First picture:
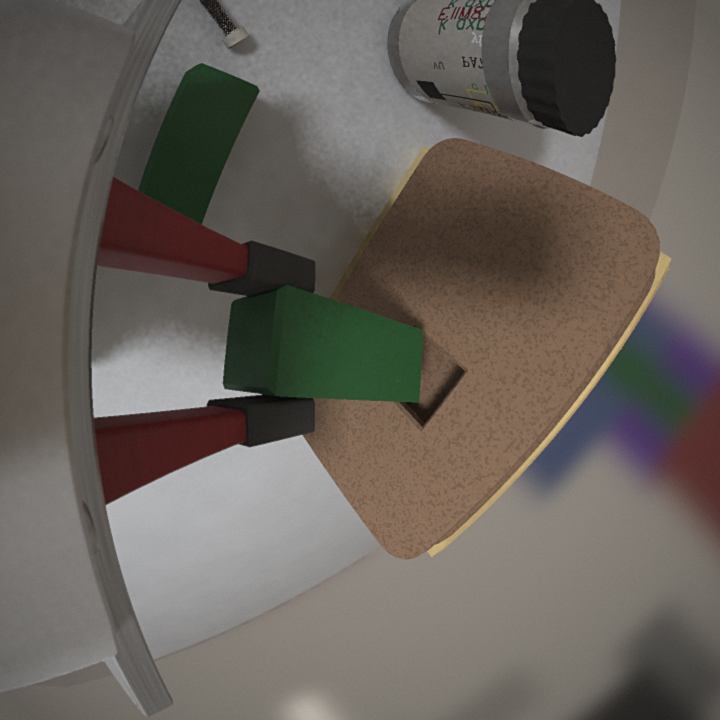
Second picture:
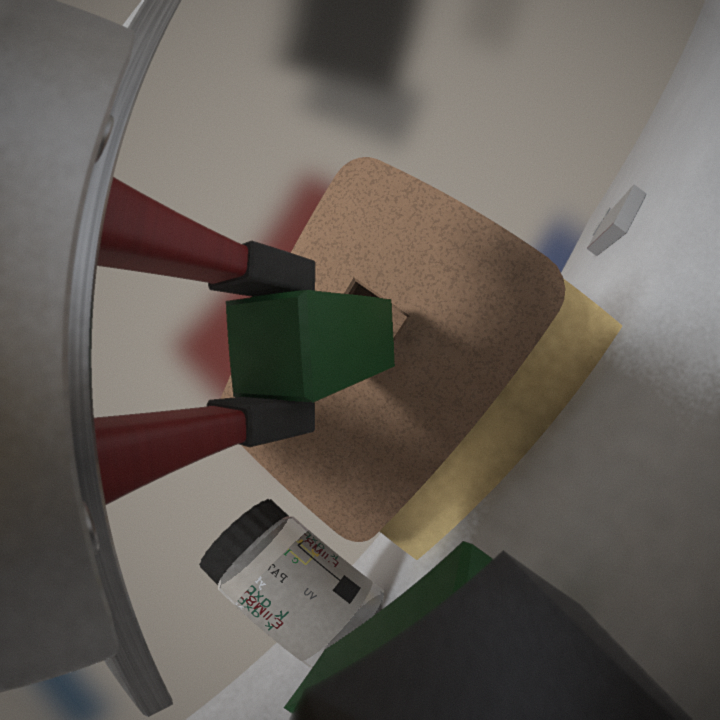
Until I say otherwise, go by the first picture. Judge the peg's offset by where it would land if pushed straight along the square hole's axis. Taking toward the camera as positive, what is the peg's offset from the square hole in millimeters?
-4 mm
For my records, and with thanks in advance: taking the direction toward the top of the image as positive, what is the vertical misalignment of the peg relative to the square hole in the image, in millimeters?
+2 mm
